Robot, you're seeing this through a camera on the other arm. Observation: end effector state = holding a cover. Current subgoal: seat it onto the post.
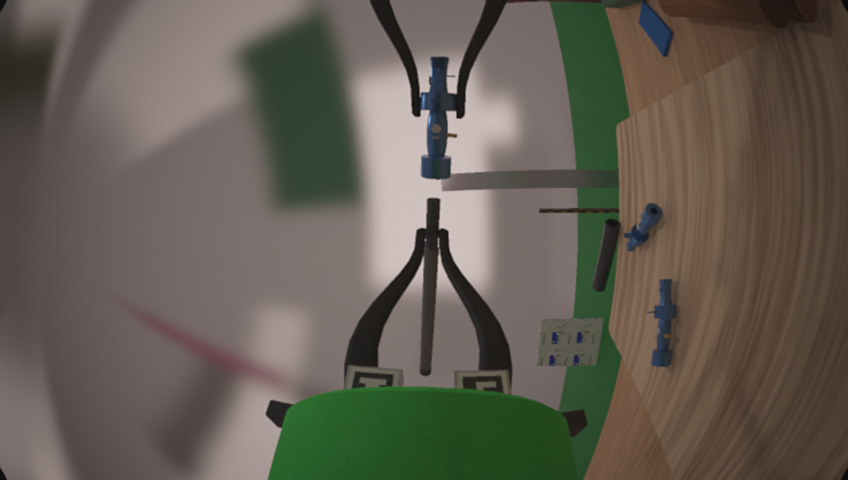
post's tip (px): (433, 199)
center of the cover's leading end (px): (435, 176)
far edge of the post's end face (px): (433, 197)
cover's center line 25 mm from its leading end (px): (437, 132)
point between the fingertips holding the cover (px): (438, 117)
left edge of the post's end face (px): (426, 199)

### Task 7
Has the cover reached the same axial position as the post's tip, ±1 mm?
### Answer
no
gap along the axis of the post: 7.0 mm
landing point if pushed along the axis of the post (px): (435, 188)
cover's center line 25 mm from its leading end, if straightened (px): (437, 132)

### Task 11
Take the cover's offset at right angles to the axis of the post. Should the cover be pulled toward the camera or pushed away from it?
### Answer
pulled

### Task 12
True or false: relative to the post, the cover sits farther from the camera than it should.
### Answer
True
